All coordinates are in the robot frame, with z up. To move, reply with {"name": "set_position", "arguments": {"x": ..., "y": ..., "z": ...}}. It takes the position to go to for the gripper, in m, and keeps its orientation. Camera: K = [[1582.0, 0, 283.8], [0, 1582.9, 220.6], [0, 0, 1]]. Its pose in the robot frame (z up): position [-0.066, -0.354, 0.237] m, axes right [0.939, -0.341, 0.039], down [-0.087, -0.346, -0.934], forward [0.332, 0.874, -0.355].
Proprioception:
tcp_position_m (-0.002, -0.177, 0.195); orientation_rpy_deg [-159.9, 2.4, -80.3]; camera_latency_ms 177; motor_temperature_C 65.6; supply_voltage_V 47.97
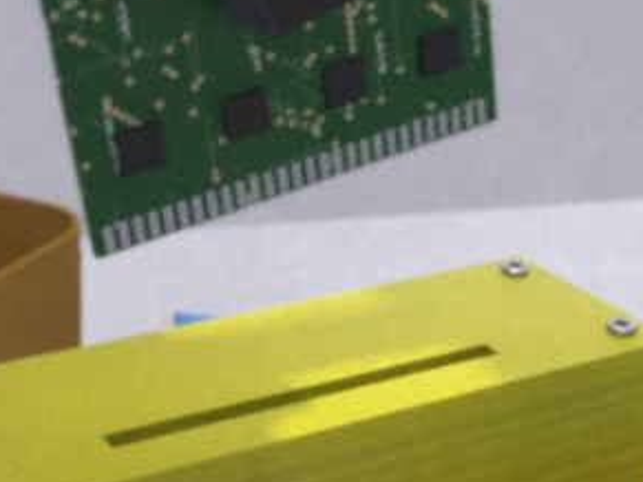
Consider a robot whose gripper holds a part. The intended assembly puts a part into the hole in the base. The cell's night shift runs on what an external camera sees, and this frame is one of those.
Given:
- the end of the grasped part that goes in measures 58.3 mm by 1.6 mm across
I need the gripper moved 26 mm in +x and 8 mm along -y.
{"name": "set_position", "arguments": {"x": 0.024, "y": -0.185, "z": 0.195}}

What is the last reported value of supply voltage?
47.97 V

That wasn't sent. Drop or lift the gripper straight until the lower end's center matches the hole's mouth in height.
{"name": "set_position", "arguments": {"x": -0.002, "y": -0.177, "z": 0.167}}
